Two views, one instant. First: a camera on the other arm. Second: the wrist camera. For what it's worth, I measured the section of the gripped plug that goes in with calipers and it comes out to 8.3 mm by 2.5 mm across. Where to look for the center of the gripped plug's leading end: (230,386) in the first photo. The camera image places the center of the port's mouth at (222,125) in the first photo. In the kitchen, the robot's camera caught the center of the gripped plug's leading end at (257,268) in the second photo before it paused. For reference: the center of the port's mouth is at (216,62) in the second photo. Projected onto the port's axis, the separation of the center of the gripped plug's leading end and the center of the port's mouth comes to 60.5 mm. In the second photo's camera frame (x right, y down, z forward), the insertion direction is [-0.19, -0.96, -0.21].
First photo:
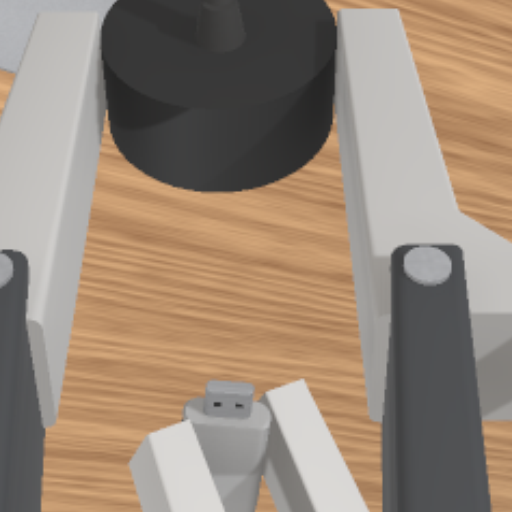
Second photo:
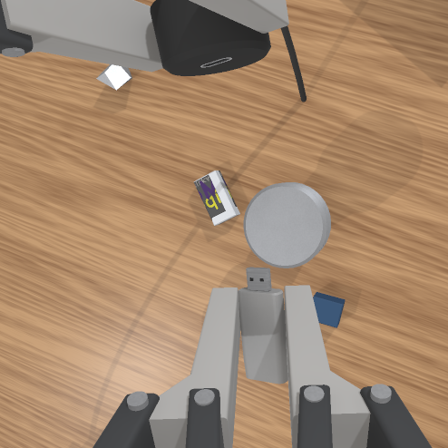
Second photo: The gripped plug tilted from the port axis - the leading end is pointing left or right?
Right
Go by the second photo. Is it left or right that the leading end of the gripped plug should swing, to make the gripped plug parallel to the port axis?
Left
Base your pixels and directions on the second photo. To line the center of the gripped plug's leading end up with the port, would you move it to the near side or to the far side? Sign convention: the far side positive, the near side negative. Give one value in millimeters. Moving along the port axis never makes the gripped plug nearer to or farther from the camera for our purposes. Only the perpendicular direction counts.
0.0
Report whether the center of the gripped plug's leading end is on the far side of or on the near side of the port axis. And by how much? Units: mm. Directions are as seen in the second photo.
0.0 mm
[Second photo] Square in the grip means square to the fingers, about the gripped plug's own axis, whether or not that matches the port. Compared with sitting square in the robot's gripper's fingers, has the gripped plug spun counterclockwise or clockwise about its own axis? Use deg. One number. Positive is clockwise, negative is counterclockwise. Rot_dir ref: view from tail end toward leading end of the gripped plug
-29
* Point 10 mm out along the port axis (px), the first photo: (224,176)
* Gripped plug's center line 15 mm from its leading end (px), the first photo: (223,441)
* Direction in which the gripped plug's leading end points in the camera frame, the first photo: [0.10, -0.84, -0.54]
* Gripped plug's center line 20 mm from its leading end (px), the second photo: (263,329)
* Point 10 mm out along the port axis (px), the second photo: (223,99)
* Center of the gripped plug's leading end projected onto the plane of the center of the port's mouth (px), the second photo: (216,62)
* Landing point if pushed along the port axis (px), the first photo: (222,125)
